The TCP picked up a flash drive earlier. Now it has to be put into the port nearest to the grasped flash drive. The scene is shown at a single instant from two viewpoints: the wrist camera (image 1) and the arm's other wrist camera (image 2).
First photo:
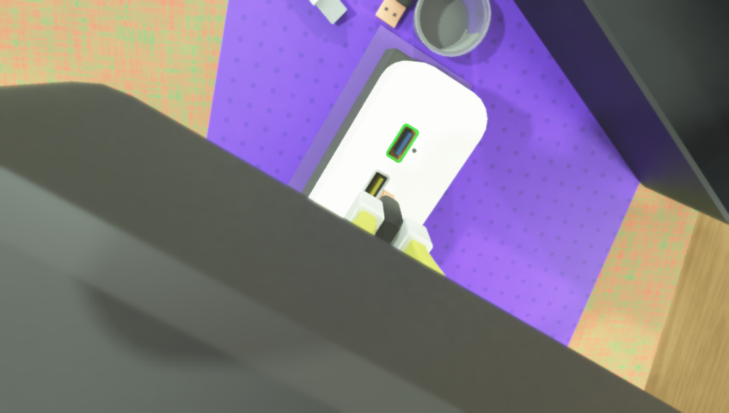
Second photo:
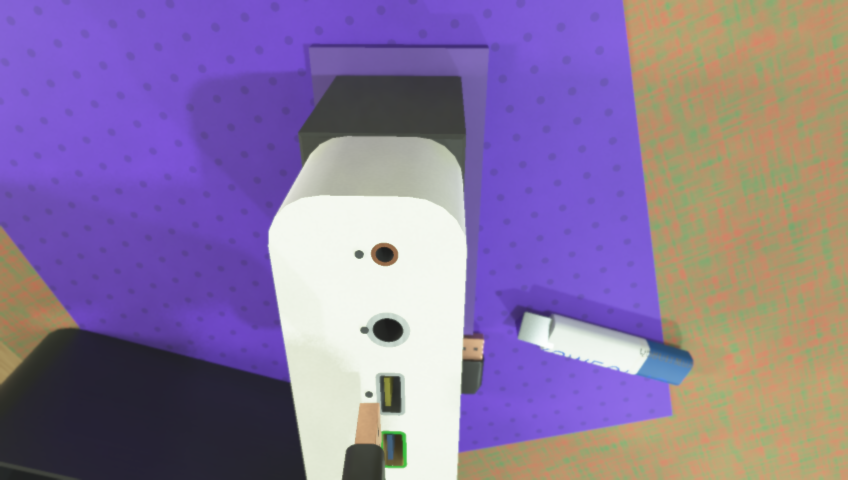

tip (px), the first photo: (380, 205)
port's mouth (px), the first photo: (373, 188)
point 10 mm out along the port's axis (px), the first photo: (375, 195)
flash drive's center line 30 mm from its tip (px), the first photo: (383, 232)
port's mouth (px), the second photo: (390, 394)
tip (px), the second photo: (370, 420)
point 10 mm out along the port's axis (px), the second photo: (387, 426)
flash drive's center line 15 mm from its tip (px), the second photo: (365, 477)
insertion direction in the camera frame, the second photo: [0.04, -0.51, 0.86]
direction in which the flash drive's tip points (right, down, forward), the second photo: [0.00, -0.50, 0.86]
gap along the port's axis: 10 mm
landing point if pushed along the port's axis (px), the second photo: (375, 387)
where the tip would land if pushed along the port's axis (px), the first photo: (378, 197)
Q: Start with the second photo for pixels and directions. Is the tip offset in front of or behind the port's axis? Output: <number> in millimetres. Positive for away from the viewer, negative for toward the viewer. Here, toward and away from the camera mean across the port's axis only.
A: -2
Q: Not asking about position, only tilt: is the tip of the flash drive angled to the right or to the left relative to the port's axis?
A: left
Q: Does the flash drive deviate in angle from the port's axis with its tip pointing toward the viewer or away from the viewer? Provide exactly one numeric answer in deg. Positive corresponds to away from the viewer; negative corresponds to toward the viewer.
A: 0
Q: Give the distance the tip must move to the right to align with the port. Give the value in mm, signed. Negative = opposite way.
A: 4
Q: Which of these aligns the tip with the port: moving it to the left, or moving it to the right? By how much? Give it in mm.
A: right, 4 mm
